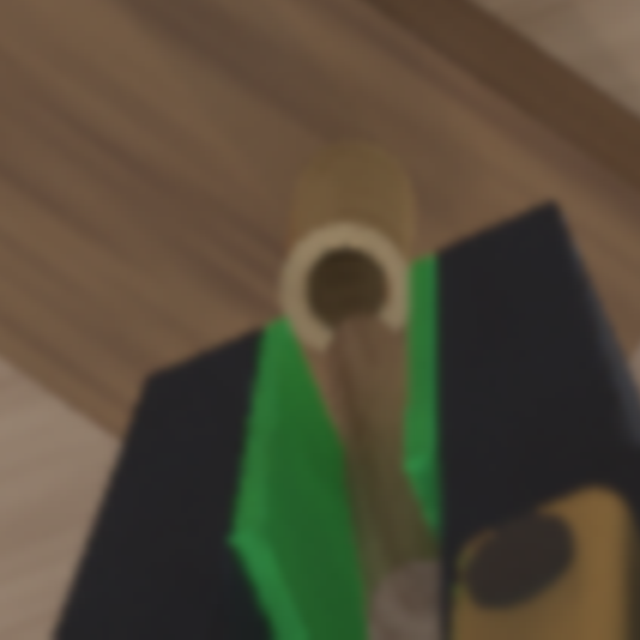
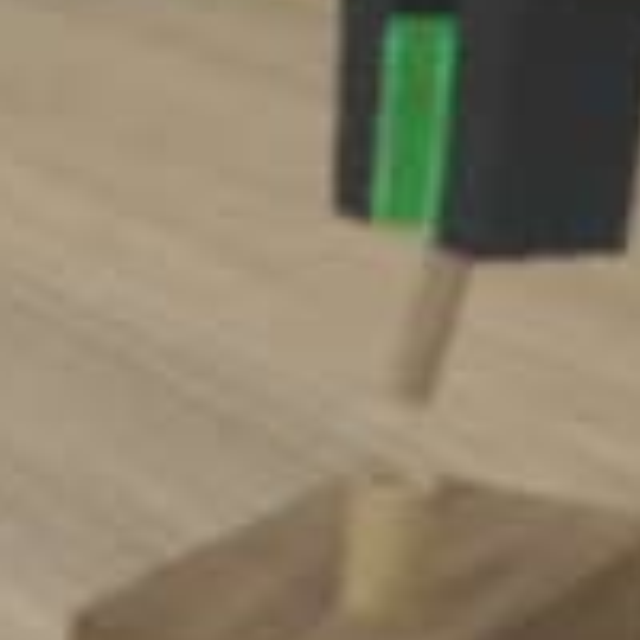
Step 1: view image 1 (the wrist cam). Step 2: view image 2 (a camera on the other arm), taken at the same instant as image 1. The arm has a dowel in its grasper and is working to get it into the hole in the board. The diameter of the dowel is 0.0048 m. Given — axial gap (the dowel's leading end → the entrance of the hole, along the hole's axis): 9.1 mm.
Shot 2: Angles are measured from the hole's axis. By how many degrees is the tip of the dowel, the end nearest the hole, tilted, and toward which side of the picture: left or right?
12° to the left
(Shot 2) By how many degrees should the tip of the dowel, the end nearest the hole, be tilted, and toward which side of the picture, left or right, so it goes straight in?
12° to the right
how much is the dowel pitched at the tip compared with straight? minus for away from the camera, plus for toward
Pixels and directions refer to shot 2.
-3°
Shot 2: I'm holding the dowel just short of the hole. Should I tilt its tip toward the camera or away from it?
Toward the camera.
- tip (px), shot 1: (364, 358)
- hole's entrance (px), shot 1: (345, 290)
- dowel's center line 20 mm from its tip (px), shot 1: (389, 473)
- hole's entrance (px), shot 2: (394, 479)
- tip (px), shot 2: (407, 395)
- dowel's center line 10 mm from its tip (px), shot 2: (437, 301)
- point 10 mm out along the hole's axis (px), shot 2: (403, 382)
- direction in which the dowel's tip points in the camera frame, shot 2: [-0.22, 0.92, 0.33]
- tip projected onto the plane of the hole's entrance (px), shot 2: (399, 483)
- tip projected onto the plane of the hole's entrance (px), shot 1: (368, 288)
